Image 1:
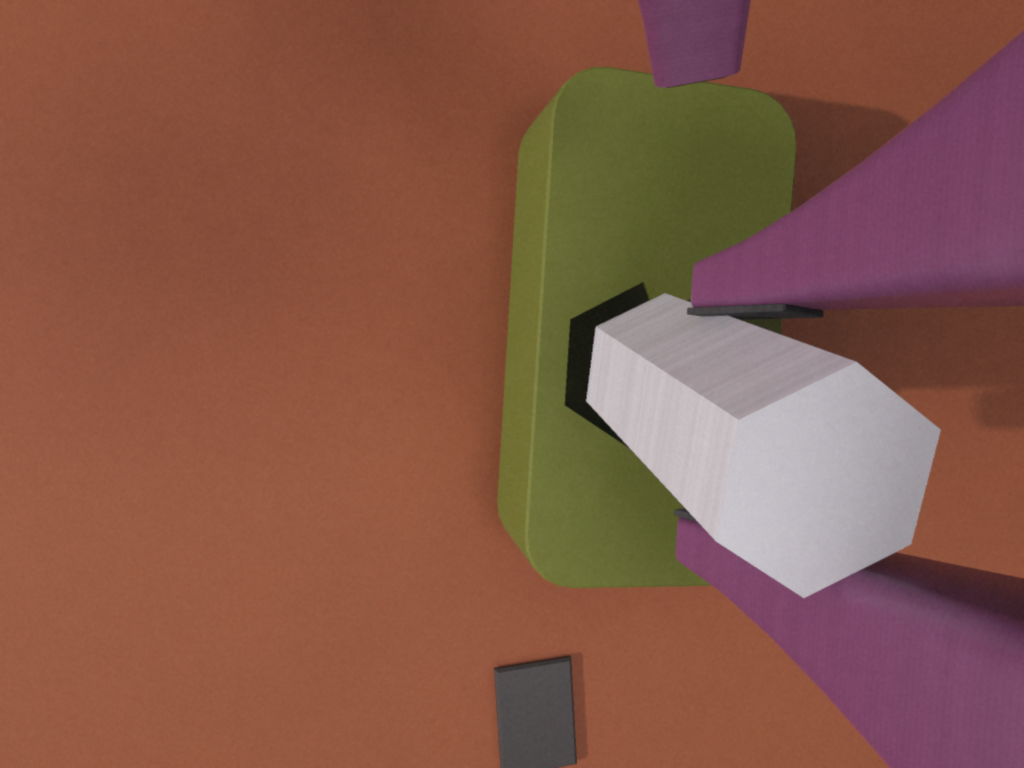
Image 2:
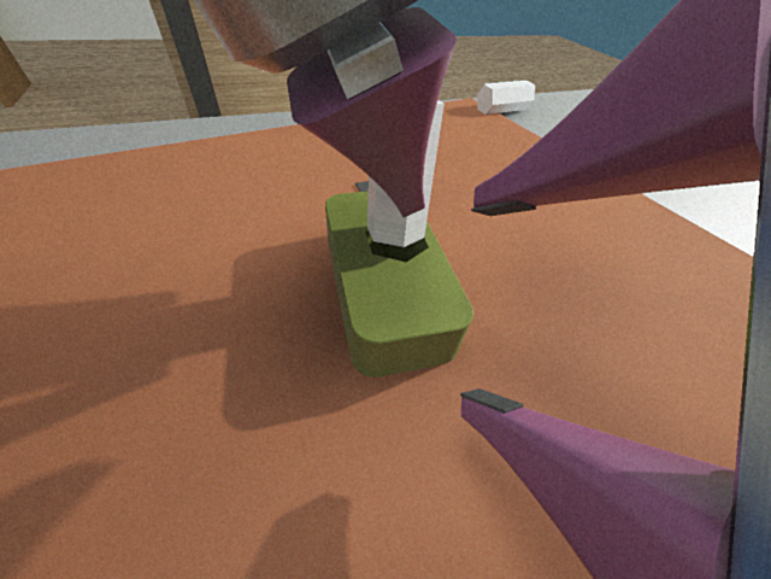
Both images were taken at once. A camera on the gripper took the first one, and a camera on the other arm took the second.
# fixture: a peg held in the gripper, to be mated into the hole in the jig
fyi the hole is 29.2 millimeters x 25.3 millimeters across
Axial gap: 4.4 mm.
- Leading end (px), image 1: (653, 368)
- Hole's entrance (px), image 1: (637, 366)
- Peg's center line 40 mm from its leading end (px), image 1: (778, 451)
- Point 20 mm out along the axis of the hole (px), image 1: (690, 372)
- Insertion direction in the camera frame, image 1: [-0.21, -0.07, 0.98]
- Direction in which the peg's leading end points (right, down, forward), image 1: [-0.16, -0.26, 0.95]
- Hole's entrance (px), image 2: (396, 239)
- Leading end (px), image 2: (395, 231)
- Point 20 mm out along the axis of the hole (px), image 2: (401, 200)
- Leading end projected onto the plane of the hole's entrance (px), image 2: (394, 239)
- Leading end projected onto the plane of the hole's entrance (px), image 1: (643, 367)

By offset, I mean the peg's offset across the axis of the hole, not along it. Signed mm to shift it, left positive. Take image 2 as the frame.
-1.1 mm

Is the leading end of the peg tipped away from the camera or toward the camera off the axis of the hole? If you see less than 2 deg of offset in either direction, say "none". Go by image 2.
Toward

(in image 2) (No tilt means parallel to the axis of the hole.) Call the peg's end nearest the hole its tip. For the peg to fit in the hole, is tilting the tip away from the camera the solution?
Yes

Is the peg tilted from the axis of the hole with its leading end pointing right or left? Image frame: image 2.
Right

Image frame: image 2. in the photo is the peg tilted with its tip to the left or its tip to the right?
right

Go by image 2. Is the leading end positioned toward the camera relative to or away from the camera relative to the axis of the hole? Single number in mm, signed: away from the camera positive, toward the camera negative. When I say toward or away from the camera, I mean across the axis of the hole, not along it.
-0.3

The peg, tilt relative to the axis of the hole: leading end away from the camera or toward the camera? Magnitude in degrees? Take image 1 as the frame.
Away, 2 deg

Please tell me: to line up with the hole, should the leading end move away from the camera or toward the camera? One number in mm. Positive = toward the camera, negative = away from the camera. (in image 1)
1.1

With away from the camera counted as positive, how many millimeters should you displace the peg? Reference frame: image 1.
-1.1 mm
